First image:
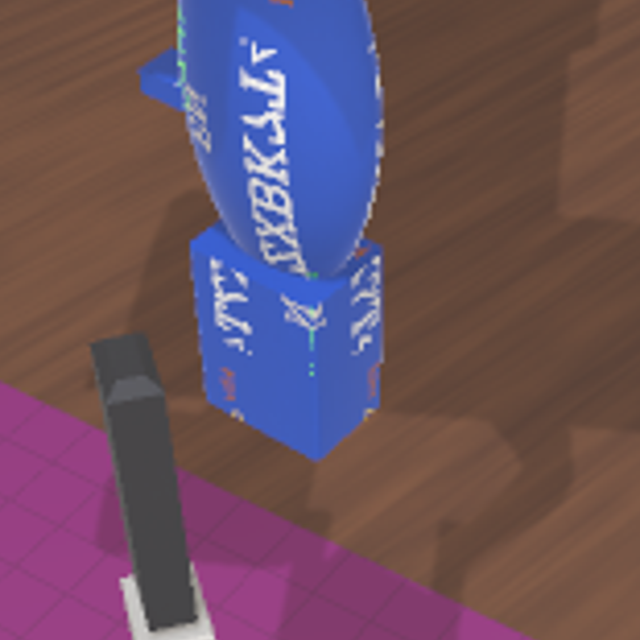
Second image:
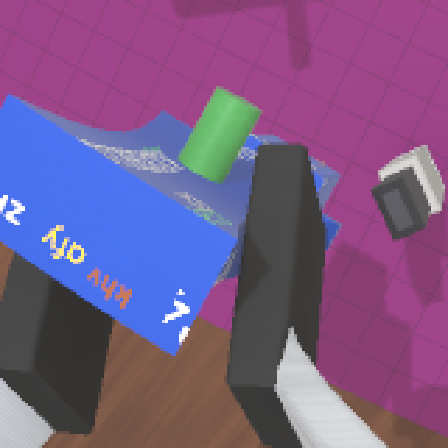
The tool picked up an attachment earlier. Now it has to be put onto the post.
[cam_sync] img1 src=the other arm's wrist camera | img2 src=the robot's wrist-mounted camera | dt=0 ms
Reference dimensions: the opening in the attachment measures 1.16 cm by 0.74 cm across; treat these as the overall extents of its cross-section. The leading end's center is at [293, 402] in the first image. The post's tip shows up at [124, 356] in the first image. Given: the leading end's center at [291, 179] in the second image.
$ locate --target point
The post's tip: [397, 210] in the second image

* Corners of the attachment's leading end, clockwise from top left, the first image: [203, 401], [270, 344], [383, 403], [317, 464]
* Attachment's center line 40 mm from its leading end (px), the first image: [276, 51]
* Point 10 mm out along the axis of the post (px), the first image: [111, 281]
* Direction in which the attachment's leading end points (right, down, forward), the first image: [-0.01, 0.59, 0.81]
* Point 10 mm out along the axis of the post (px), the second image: [394, 216]
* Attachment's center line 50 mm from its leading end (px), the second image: [221, 195]
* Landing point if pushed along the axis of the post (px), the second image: [291, 179]
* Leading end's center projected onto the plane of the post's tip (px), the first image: [293, 405]
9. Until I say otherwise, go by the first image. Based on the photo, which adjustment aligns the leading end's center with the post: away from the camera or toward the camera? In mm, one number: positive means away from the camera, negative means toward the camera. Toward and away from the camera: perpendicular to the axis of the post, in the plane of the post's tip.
11
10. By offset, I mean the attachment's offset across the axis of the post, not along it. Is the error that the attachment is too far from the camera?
No
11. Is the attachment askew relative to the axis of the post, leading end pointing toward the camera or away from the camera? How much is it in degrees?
Away, 2 degrees
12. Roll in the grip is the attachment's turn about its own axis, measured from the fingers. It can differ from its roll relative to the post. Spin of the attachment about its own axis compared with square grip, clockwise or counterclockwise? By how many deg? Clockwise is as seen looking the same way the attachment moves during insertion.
Clockwise, 30 degrees
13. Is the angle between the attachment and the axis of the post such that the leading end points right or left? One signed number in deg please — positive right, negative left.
0
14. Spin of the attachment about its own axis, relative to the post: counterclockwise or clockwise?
Counterclockwise
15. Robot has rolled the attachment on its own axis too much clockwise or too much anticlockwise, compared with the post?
anticlockwise
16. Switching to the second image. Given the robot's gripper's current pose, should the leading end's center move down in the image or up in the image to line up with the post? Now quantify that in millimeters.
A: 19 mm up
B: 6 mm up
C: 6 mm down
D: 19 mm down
C
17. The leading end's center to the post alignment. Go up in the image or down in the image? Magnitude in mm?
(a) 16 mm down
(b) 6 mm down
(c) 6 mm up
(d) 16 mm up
b
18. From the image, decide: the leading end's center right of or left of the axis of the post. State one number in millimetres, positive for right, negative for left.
-20
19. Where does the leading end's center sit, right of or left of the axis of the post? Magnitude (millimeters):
Left, 20 mm
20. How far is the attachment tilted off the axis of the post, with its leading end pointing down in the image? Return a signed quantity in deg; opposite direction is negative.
2
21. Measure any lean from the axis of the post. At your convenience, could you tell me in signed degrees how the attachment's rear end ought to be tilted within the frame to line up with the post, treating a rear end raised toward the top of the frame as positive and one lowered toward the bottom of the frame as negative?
-2°
